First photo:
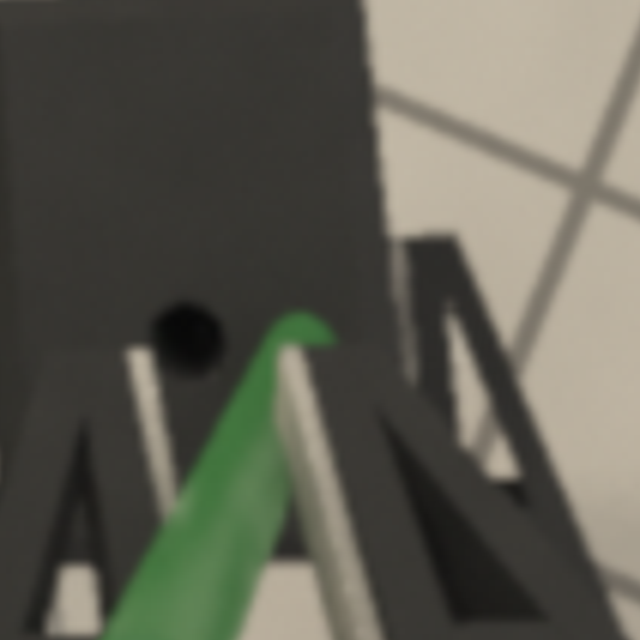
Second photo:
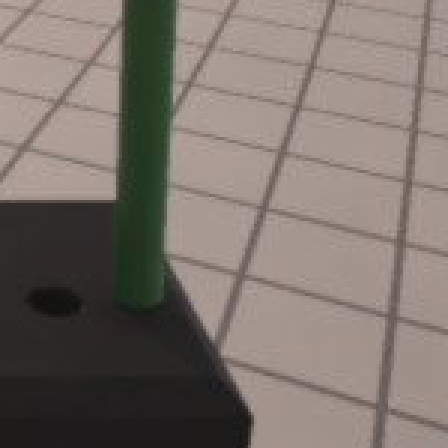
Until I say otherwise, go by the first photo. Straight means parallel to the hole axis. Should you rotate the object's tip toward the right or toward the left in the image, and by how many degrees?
Toward the left, 3°
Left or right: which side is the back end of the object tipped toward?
Left
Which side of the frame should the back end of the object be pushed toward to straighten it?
Right
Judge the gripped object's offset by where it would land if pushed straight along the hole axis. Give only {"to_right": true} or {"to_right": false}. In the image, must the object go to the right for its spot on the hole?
{"to_right": false}
